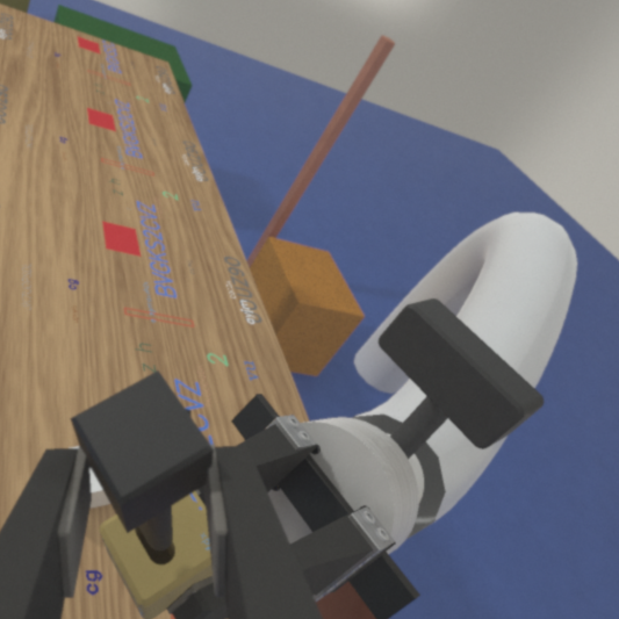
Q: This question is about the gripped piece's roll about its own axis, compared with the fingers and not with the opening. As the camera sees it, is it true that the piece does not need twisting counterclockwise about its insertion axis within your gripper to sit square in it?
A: Yes
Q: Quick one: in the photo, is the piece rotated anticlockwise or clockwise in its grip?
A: It's rotated anticlockwise in its grip.
